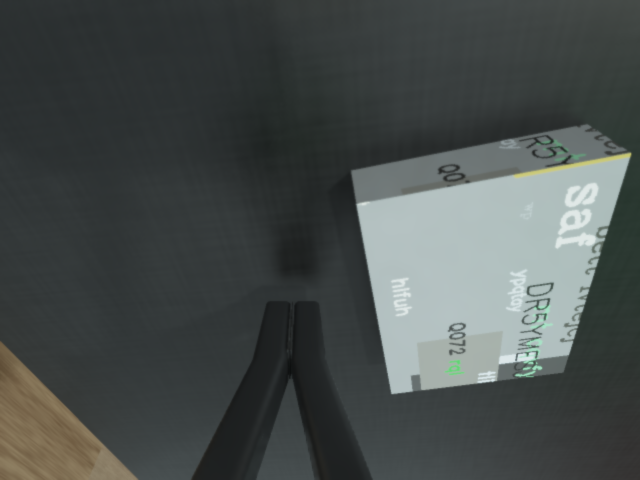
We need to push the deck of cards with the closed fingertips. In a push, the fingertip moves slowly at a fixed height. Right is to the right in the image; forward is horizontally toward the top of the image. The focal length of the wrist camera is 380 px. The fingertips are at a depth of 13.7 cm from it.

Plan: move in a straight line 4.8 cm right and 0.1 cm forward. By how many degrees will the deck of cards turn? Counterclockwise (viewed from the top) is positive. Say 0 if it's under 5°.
8
